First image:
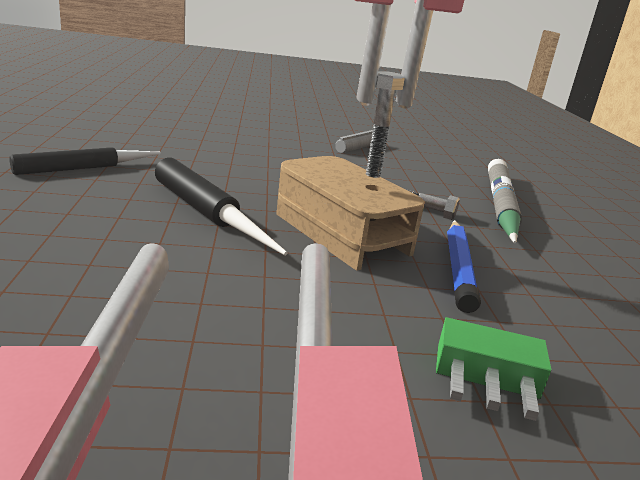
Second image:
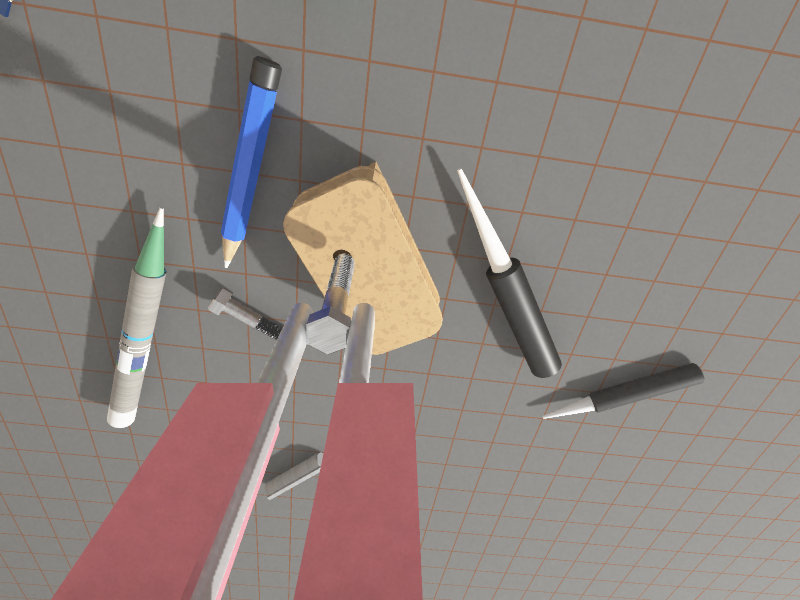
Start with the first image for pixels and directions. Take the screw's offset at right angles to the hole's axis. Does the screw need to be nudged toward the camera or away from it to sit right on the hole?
Away from it
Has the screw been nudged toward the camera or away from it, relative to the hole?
Toward it
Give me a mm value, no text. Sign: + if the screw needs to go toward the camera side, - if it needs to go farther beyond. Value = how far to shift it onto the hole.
-2.6
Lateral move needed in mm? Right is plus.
1.1 mm
